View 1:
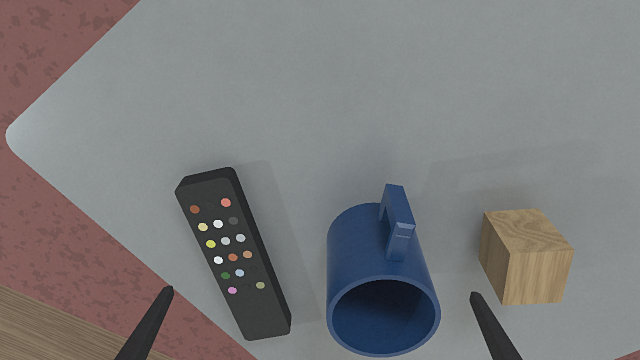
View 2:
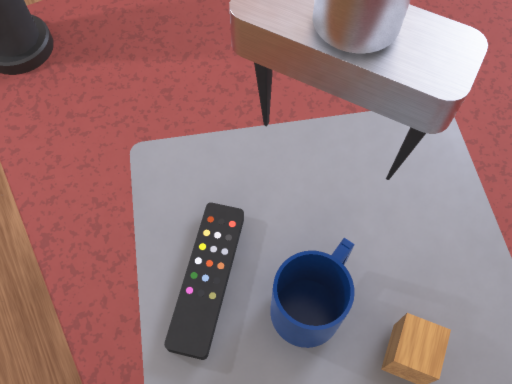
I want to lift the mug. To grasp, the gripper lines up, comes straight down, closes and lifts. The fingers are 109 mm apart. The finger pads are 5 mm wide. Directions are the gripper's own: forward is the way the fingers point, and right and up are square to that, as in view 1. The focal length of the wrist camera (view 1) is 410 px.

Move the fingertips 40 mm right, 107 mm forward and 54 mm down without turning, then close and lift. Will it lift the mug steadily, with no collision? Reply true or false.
true

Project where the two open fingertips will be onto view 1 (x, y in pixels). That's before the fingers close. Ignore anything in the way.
(300, 238) and (466, 241)

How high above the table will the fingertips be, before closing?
48 mm

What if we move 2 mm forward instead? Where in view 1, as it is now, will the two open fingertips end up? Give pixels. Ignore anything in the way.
(175, 286) and (468, 291)

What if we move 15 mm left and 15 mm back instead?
(113, 320) and (437, 326)

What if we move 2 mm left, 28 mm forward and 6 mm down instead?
(192, 254) and (442, 259)

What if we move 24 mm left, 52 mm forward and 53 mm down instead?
(176, 294) and (377, 298)
